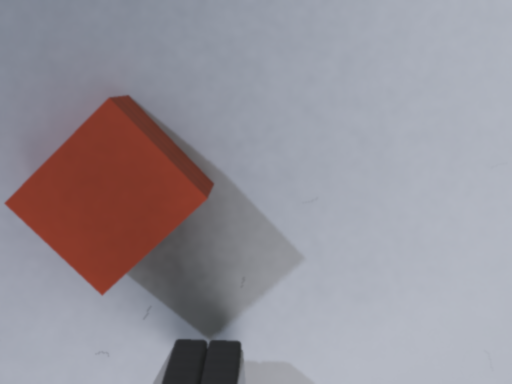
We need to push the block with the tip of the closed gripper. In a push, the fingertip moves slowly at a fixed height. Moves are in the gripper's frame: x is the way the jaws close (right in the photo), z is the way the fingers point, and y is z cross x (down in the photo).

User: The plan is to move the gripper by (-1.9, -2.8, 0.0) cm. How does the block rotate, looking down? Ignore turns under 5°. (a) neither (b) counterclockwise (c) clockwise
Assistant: c
